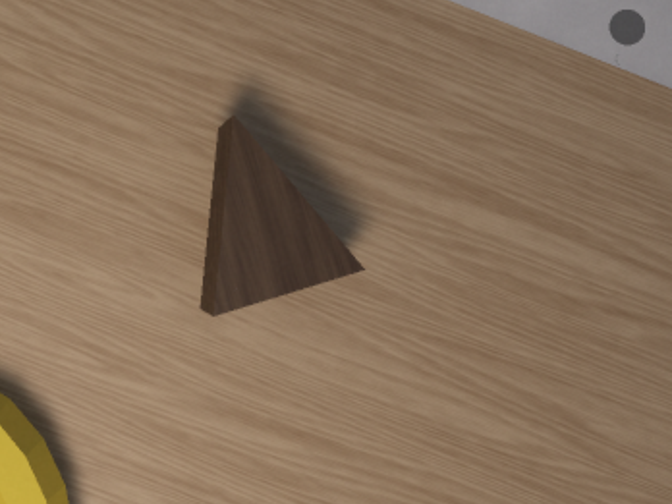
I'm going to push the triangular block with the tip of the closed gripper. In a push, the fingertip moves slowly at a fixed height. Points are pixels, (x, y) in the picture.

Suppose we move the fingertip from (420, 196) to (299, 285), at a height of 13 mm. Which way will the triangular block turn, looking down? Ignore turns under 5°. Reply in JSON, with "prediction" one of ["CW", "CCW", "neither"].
{"prediction": "CW"}
